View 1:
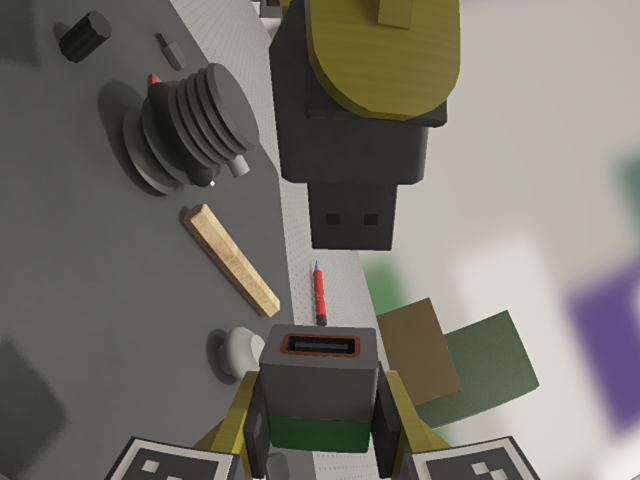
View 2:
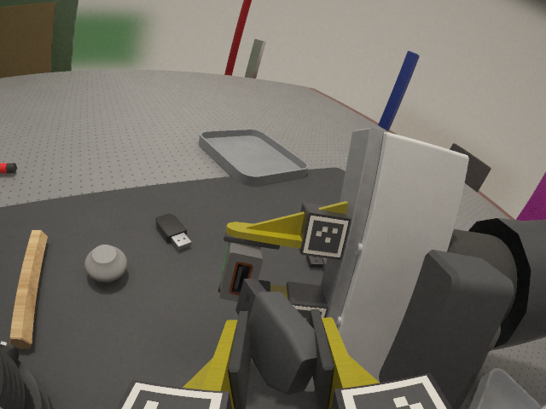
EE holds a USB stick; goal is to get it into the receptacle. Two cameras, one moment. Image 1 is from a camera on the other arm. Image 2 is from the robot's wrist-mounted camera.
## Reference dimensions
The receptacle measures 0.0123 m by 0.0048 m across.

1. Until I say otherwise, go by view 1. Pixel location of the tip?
(351, 242)
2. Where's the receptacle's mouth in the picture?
(320, 345)
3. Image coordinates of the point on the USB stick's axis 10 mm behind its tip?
(352, 184)
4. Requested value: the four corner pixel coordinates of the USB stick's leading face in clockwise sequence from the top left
(314, 232), (389, 234), (391, 252), (311, 250)
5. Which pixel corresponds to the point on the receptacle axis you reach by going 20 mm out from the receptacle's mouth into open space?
(319, 238)
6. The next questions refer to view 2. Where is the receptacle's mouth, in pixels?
(240, 279)
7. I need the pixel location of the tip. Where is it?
(245, 294)
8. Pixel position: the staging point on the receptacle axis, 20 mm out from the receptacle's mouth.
(242, 308)
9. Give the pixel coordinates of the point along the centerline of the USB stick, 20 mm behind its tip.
(274, 336)
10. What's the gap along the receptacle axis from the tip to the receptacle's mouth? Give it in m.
0.020 m
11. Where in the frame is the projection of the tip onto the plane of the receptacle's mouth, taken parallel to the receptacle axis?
(244, 267)
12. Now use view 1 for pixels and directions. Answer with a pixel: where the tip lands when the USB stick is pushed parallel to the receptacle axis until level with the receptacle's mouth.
(348, 346)
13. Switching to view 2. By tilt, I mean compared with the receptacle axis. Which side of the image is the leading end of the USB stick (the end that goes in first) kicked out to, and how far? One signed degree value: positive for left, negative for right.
18°
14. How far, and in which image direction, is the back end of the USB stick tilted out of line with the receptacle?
18° to the right
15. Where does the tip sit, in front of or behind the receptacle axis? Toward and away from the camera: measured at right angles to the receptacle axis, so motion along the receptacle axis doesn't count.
In front
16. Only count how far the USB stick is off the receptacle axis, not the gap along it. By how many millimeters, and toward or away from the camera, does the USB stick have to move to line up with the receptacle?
5 mm away from the camera.
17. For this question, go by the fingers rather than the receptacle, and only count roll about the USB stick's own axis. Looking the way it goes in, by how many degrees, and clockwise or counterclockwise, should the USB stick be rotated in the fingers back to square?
It should be rotated 19° counterclockwise back to square.
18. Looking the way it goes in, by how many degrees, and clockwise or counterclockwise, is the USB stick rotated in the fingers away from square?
It's rotated 19° clockwise away from square.
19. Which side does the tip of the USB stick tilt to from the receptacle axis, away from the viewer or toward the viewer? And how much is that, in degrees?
5° toward
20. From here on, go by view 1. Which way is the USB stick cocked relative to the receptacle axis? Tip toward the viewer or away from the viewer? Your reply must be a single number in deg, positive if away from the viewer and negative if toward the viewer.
19
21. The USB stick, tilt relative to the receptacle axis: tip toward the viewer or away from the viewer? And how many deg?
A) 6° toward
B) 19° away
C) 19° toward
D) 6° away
B
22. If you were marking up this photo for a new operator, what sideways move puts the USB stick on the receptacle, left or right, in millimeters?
Left, 5 mm
